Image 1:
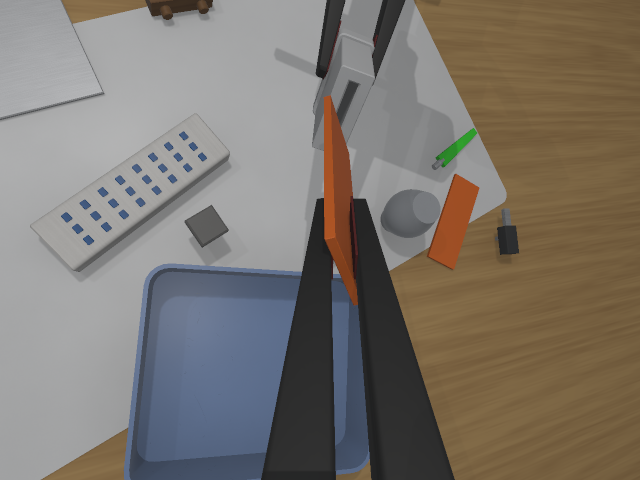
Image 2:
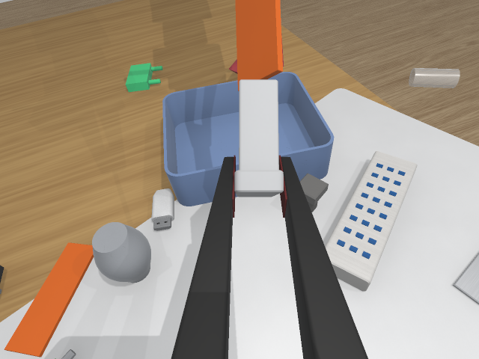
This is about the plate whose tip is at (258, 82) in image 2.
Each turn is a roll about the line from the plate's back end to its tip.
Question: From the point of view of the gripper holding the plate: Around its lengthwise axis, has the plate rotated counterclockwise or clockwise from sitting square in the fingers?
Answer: counterclockwise
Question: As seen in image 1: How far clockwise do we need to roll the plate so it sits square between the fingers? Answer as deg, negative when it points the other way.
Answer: 18
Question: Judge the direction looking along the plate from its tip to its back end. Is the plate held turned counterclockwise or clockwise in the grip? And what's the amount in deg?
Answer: 18° clockwise
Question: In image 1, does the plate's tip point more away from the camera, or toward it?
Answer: away
